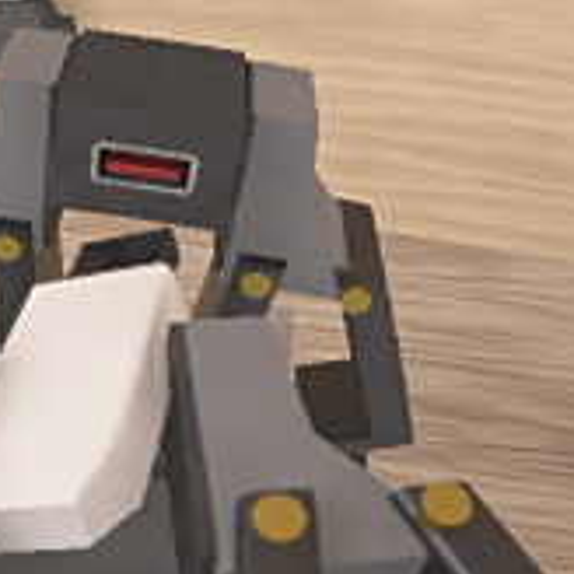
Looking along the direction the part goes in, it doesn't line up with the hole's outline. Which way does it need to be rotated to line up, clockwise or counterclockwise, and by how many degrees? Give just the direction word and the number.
clockwise 25.4
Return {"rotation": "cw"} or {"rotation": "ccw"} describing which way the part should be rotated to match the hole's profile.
{"rotation": "cw"}
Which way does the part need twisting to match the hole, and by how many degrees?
Clockwise, 25.4°
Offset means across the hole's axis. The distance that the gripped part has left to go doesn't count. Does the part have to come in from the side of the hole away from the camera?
Yes
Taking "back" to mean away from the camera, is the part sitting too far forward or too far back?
too far back
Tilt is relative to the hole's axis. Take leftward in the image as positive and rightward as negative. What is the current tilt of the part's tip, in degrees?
-6.0°
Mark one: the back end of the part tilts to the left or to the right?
left
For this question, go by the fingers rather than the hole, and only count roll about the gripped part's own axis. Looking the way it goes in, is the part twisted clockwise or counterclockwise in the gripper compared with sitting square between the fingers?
It's twisted counterclockwise in the gripper.
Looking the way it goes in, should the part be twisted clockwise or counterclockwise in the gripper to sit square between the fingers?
It should be twisted clockwise in the gripper.
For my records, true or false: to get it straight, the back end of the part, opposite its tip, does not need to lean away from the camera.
False
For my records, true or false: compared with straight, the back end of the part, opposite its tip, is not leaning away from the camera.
True
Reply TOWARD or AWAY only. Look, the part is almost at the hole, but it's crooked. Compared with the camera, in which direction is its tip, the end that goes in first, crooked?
AWAY
